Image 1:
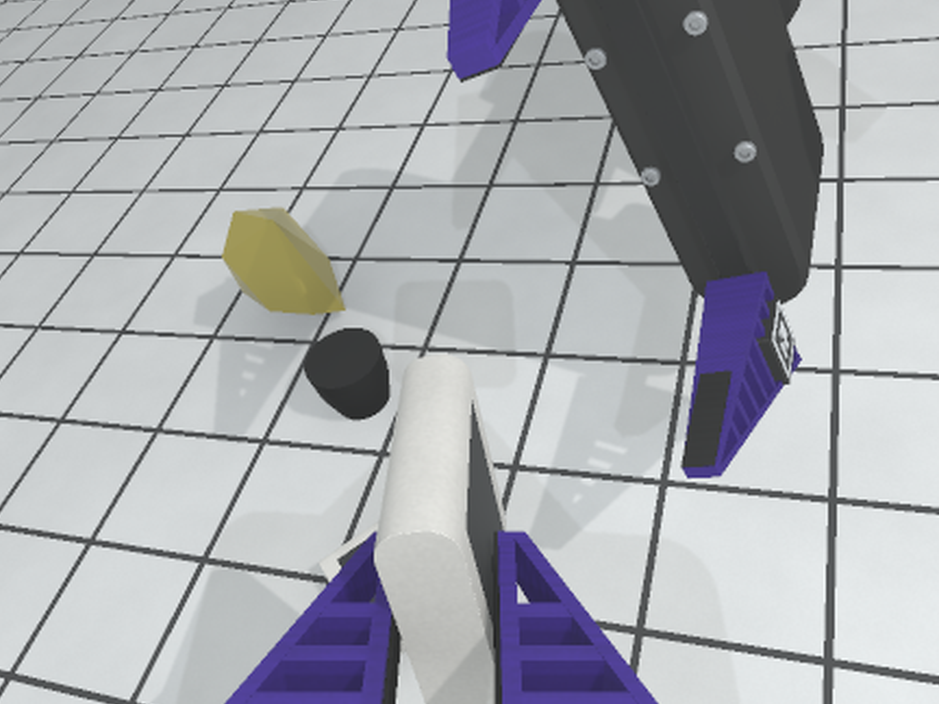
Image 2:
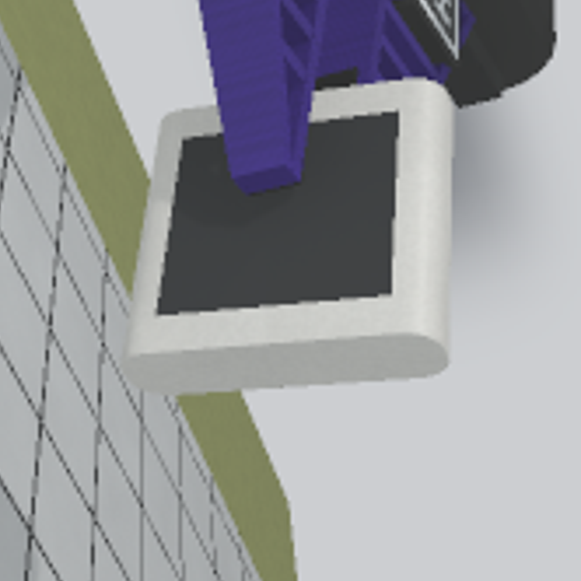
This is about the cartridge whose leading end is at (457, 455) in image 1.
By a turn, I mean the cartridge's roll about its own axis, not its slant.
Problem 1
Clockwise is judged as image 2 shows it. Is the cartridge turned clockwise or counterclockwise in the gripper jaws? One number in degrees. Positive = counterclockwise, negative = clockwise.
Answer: -11
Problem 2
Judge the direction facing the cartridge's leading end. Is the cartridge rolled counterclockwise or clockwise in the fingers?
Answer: clockwise
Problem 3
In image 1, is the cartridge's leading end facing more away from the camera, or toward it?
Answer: away
